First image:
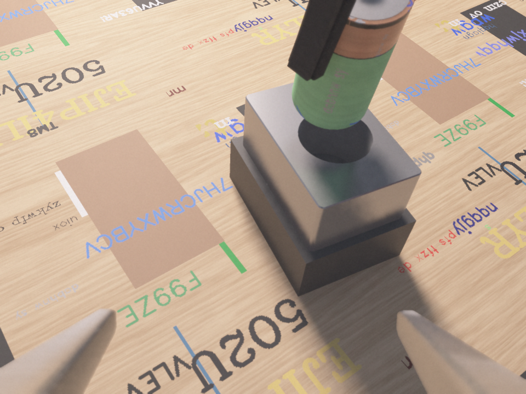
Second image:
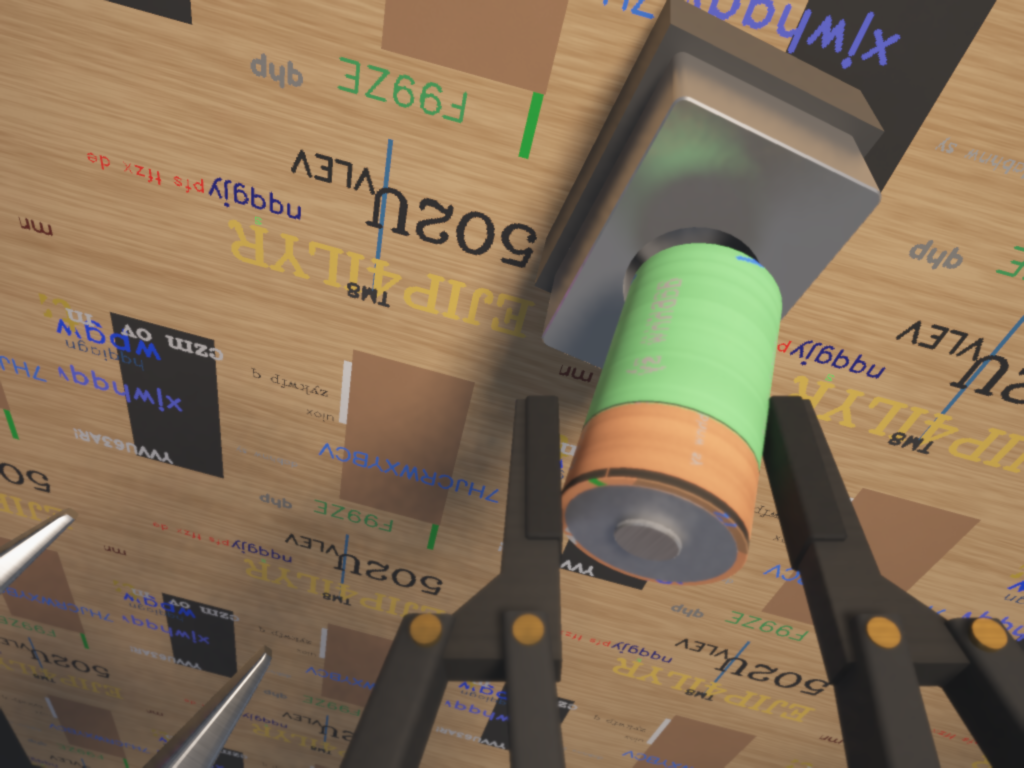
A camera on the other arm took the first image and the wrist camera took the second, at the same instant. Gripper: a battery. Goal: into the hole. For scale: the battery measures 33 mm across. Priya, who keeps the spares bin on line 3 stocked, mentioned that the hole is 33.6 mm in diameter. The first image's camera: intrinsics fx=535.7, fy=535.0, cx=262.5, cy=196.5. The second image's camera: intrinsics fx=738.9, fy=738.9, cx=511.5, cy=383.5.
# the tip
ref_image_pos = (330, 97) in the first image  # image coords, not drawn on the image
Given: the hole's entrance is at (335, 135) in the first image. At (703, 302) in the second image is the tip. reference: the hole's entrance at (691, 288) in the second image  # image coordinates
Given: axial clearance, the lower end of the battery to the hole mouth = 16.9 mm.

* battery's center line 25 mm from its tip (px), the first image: (342, 58)
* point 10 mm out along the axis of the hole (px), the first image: (339, 118)
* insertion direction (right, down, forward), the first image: [-0.07, 0.62, 0.78]
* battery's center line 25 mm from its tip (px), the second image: (684, 384)
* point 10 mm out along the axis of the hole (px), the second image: (693, 311)
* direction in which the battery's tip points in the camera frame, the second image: [0.31, -0.73, 0.61]
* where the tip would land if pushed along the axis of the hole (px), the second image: (700, 263)
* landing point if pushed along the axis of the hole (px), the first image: (323, 126)
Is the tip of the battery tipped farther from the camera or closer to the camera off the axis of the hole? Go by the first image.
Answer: farther
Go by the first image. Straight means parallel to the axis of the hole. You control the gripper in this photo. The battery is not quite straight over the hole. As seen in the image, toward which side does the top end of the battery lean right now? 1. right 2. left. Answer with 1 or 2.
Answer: 1
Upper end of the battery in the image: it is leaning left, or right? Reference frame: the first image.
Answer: right
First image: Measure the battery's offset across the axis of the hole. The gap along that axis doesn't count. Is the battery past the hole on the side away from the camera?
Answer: Yes
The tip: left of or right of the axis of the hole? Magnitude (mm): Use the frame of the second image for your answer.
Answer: 2.4 mm right
